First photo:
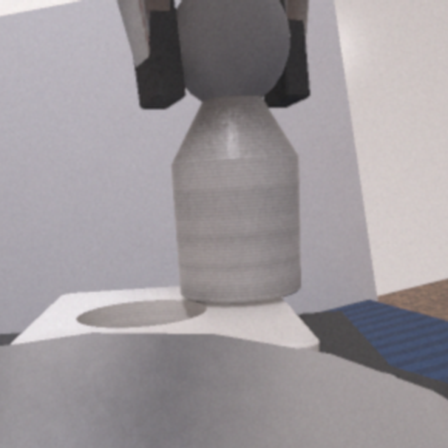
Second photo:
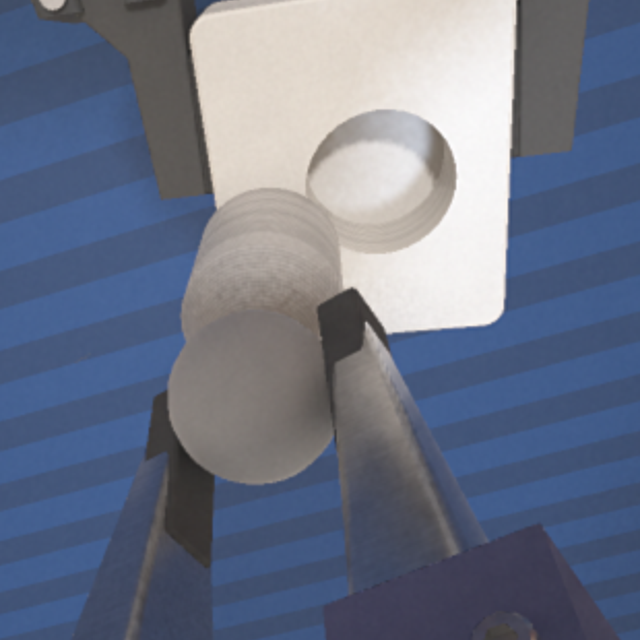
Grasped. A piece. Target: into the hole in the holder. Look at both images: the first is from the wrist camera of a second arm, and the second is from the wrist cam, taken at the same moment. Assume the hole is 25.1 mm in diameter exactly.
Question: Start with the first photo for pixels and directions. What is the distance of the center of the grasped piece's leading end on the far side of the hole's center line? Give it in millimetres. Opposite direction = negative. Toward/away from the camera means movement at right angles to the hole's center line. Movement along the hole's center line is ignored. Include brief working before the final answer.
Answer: The first photo: leading end at (240, 291), hole at (141, 312)
The second photo: leading end at (269, 254), hole at (380, 185)
Let g be the gap along the axis, d the offset away from the first photo's camera, and s the offset to the right in the first photo
s ≈ 19.8 mm
In the first photo it looks 2.6 mm out along the axis: 0.98 g + 0.2 d - 0.02 s = 2.6
In the second photo it looks 6.2 mm out along the axis: 0.33 g + 0.93 d - 0.17 s = 6.2
Solving: g = 1.0 mm, d = 9.9 mm
Answer: +9.9
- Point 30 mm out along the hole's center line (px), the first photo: (126, 146)
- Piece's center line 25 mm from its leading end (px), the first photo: (234, 164)
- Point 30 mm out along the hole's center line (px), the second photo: (397, 256)
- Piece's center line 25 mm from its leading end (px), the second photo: (262, 319)
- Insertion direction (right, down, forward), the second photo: [0.11, -0.52, 0.84]
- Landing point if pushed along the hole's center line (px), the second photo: (269, 251)
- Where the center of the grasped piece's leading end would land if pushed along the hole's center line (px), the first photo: (240, 296)
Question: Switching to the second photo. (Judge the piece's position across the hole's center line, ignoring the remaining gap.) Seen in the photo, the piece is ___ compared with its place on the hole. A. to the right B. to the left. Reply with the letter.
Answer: B
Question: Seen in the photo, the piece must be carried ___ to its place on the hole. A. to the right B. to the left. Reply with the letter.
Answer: A
